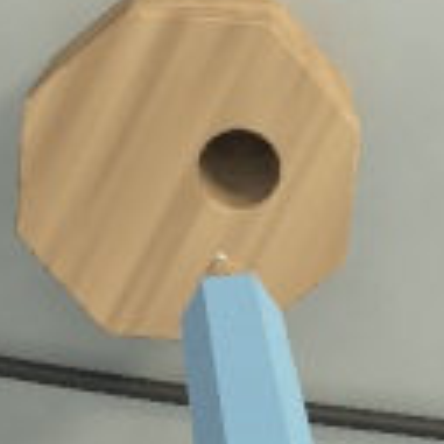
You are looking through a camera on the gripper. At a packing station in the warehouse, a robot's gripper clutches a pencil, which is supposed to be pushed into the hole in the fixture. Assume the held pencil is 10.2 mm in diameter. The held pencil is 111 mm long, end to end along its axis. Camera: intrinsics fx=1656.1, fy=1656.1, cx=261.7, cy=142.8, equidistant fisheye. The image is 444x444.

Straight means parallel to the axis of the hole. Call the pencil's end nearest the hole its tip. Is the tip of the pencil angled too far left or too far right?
Too far left
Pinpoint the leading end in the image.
[220, 257]
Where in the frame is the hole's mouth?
[238, 170]
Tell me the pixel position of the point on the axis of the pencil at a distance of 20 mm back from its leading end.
[234, 337]
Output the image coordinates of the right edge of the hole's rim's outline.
[279, 170]
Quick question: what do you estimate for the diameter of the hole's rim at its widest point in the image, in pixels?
83 px
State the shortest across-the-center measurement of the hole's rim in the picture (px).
80 px
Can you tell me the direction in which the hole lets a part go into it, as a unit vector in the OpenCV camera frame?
[0.00, -0.23, 0.97]
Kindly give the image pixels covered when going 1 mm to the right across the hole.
7.5
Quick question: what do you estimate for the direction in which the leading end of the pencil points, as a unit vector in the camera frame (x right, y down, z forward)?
[-0.09, -0.33, 0.94]
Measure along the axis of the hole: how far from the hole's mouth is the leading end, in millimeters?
Hard to tell when looking along the axis: roughly 35 to 58 mm. A side view would settle it.
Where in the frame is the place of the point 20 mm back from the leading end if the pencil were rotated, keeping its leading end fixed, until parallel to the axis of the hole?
[214, 319]
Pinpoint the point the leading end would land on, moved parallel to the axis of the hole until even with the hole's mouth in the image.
[229, 164]
